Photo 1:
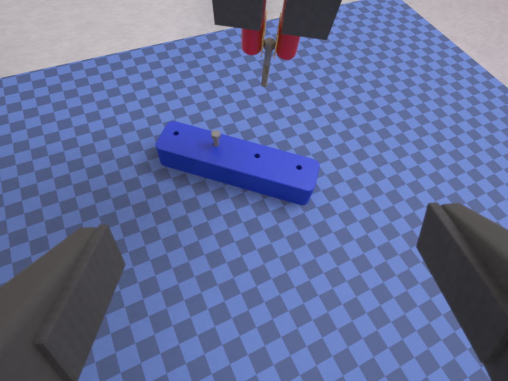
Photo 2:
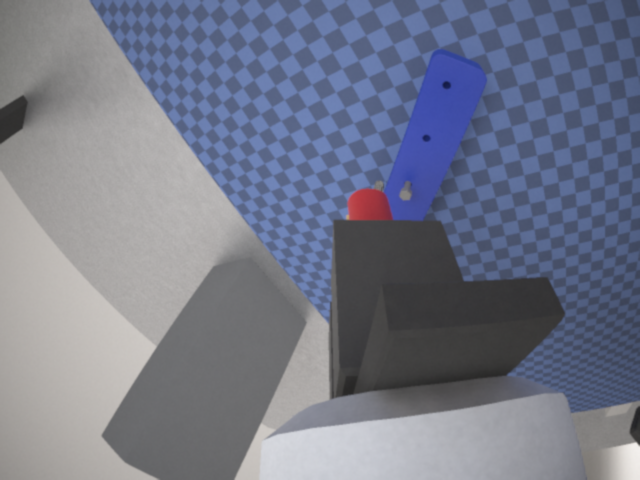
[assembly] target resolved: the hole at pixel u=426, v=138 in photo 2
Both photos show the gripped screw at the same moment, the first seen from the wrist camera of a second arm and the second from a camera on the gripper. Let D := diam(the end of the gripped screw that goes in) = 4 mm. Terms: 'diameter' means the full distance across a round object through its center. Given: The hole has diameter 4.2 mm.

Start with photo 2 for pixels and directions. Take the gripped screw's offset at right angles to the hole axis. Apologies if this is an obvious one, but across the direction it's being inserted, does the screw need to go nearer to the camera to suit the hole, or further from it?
nearer
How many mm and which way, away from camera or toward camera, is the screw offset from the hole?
2.8 mm away from the camera.
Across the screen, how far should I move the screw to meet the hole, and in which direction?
15.8 mm to the right
